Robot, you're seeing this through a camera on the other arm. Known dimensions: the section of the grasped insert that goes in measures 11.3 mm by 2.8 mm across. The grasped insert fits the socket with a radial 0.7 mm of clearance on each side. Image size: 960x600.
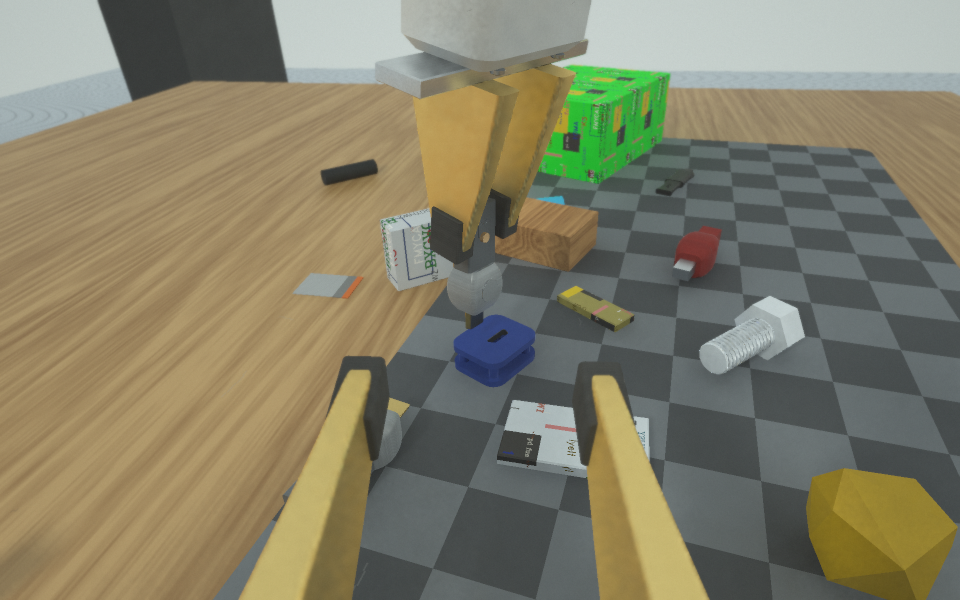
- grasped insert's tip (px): x=475, y=324
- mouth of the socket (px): x=498, y=336
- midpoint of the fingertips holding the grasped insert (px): x=474, y=240
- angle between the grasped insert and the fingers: 10.2 degrees
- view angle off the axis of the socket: 54.3 degrees
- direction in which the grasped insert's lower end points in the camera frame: [0.00, 0.87, 0.50]
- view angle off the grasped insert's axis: 57.5 degrees
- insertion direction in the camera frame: [0.03, 0.85, 0.53]
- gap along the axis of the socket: 8.7 mm
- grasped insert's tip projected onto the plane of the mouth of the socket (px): x=475, y=339
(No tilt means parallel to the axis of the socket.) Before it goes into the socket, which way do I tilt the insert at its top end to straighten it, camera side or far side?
Camera side
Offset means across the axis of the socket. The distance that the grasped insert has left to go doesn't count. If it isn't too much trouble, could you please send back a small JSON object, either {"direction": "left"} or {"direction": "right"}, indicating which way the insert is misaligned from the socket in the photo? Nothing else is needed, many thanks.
{"direction": "left"}
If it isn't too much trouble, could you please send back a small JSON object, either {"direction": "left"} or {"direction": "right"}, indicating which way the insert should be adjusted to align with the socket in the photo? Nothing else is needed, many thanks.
{"direction": "right"}
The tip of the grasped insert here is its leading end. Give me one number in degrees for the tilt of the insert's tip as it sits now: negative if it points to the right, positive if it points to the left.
+1.8°
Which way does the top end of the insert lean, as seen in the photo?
Right
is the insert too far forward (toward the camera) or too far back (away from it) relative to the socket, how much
too far forward, 2.0 mm
